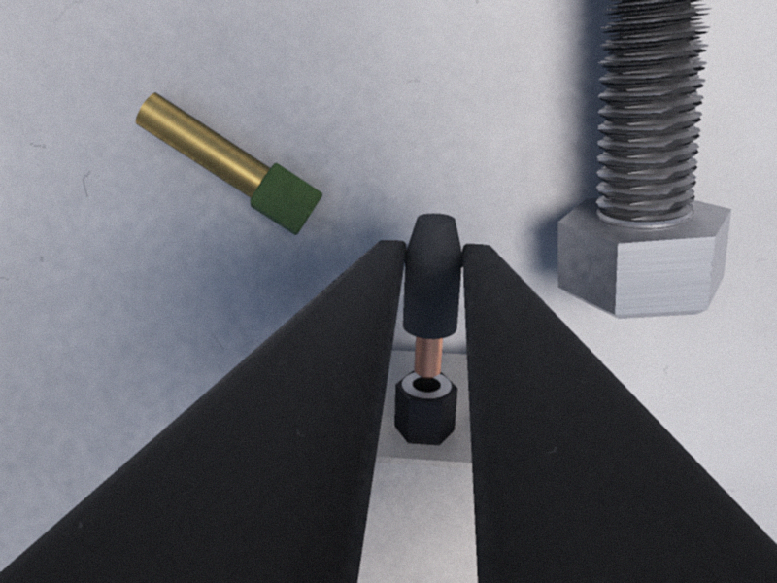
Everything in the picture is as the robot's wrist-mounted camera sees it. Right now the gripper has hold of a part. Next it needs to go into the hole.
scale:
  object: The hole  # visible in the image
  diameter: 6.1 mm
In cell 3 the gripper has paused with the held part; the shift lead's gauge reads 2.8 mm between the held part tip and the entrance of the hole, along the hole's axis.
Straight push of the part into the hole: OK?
Yes. It's lined up and straight, so guide it straight in.
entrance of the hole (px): [426, 384]
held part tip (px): [427, 373]
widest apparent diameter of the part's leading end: 18 px
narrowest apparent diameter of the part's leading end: 10 px
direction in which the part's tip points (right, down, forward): [-0.02, 0.91, 0.41]
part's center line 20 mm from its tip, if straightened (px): [431, 285]
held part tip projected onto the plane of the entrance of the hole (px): [426, 384]
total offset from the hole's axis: 0.1 mm
